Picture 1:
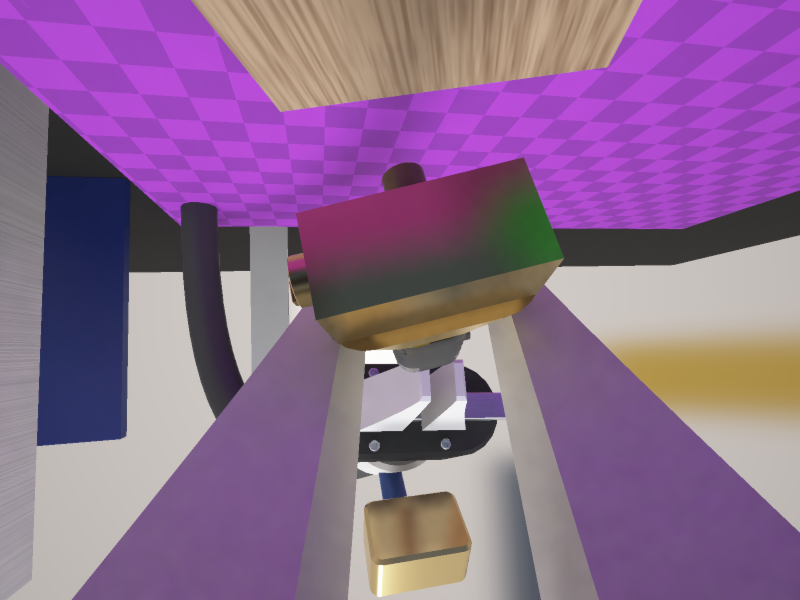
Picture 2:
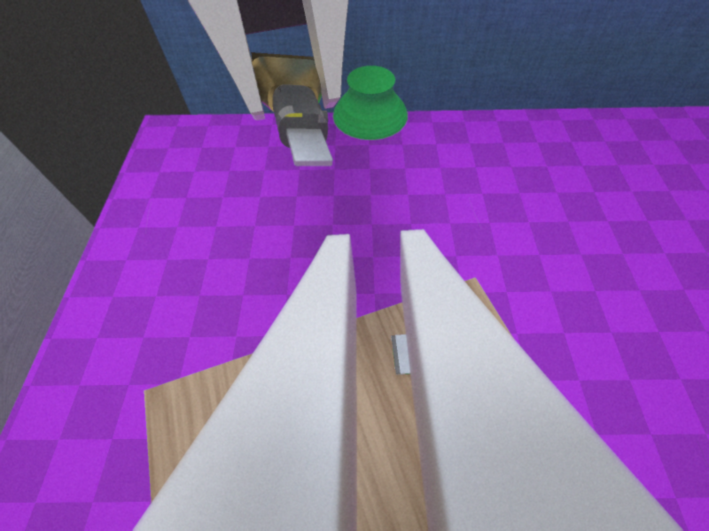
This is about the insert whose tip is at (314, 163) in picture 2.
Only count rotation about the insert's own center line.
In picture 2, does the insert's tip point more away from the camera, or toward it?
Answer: toward
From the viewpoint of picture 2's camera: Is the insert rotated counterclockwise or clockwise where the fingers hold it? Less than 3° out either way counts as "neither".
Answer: clockwise
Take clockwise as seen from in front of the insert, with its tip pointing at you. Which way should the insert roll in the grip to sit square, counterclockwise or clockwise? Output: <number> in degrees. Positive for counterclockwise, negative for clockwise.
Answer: 12
